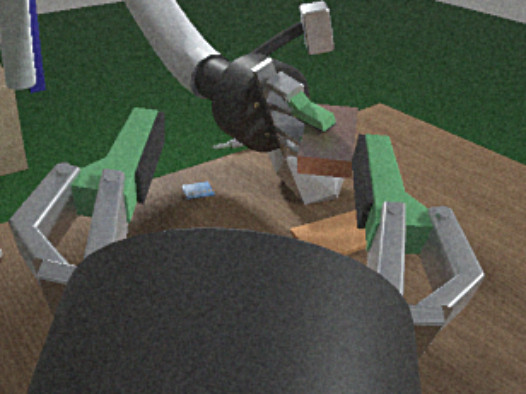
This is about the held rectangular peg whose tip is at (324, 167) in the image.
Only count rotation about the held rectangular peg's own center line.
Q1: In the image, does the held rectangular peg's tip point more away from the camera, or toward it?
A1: Toward
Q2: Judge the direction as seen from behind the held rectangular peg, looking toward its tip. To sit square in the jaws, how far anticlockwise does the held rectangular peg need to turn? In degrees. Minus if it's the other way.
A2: -15
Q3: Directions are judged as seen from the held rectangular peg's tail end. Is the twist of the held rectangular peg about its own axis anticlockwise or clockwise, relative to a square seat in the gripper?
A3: Anticlockwise
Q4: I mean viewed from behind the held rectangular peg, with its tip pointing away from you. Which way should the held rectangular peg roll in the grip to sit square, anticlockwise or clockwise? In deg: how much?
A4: 15 degrees clockwise
